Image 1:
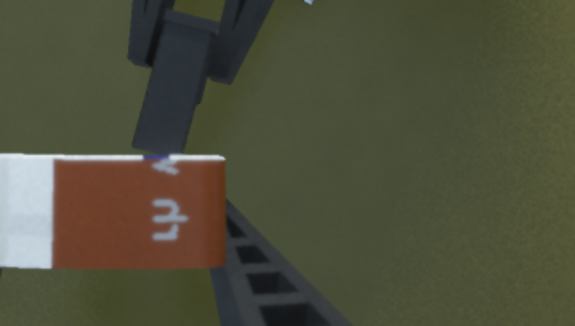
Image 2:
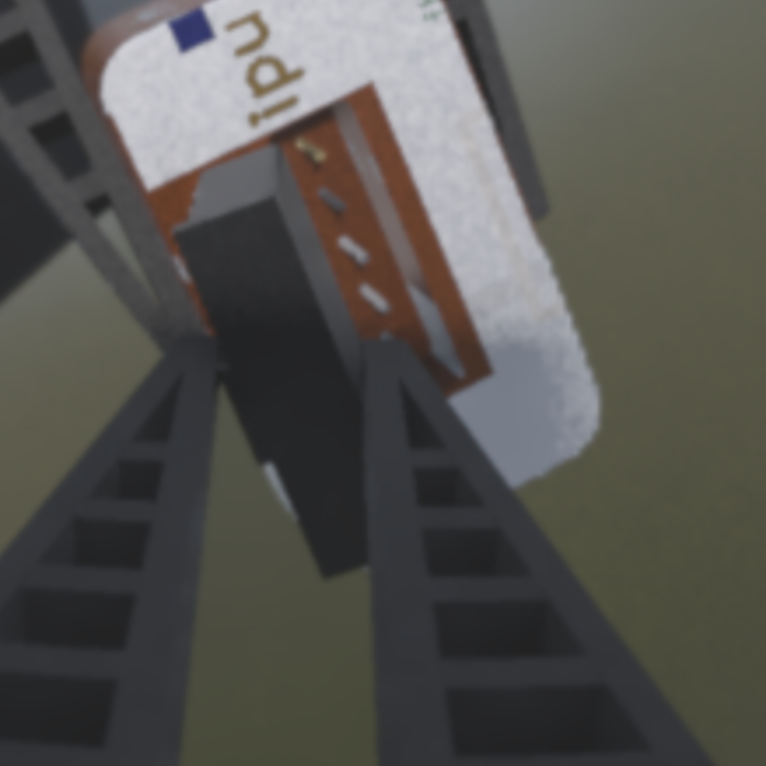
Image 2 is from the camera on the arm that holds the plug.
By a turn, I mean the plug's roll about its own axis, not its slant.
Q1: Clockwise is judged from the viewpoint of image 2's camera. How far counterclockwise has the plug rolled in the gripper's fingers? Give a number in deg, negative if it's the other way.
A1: +23
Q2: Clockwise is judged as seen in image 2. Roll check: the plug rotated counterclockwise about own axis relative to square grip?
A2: yes
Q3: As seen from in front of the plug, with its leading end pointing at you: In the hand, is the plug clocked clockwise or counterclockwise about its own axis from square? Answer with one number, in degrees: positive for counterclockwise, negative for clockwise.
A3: -23
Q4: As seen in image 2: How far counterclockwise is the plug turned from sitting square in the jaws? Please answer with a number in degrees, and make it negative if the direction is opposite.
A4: +23
